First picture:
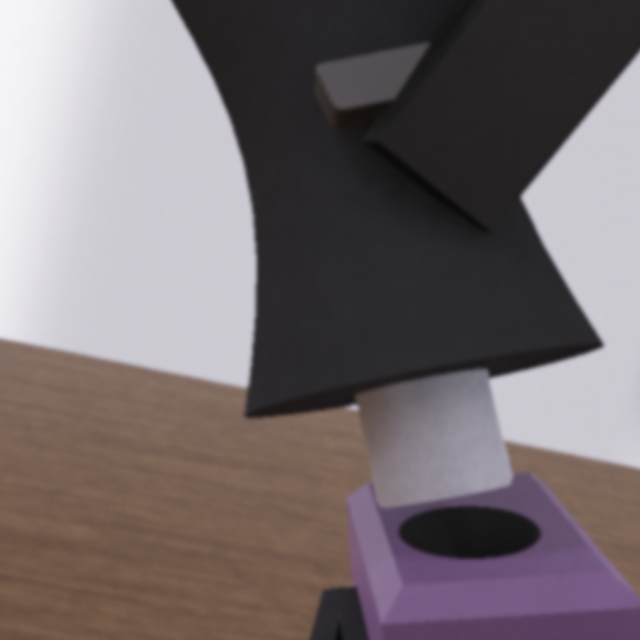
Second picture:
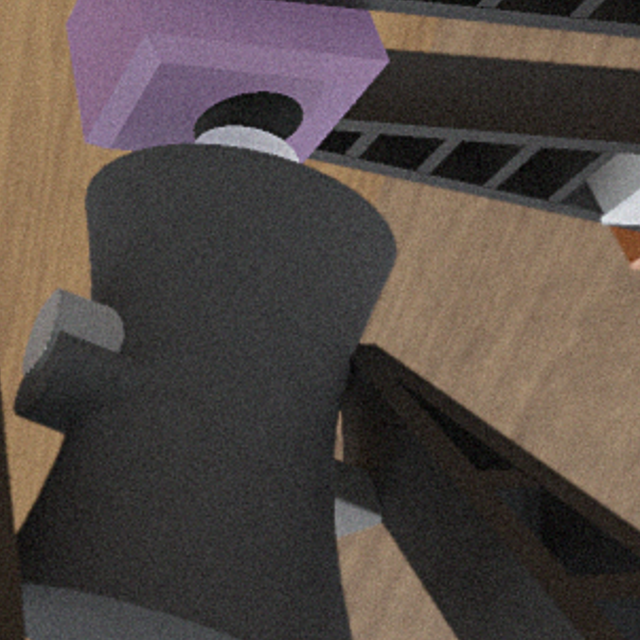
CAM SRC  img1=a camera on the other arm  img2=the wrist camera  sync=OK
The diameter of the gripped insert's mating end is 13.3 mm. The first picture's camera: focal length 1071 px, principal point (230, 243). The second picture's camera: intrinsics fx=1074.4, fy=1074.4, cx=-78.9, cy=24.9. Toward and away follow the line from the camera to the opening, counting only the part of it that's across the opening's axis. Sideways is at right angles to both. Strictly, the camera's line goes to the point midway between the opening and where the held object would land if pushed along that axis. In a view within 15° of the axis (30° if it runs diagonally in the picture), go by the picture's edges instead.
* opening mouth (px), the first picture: (468, 530)
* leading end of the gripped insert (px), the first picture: (445, 495)
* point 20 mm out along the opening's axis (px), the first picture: (458, 329)
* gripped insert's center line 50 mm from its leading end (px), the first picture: (342, 27)
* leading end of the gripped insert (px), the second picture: (245, 156)
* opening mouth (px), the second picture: (248, 124)
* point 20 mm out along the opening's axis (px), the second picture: (288, 266)
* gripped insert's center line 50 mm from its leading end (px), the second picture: (178, 571)
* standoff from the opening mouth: 4 mm
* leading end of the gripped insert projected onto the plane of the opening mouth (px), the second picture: (238, 133)
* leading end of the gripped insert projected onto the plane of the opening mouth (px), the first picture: (447, 531)
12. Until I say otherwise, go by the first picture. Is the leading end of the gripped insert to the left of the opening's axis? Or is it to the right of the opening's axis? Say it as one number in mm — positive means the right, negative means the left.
-2
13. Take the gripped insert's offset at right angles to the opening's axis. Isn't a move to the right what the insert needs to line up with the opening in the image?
Yes
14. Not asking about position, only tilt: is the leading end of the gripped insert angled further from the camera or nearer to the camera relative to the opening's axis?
nearer
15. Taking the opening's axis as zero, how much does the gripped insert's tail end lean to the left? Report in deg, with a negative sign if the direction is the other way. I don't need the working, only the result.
10
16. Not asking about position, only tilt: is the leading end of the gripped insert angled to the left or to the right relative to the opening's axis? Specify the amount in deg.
right, 10 deg
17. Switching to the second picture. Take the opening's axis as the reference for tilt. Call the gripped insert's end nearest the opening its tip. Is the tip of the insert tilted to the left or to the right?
The tip is tilted to the right.
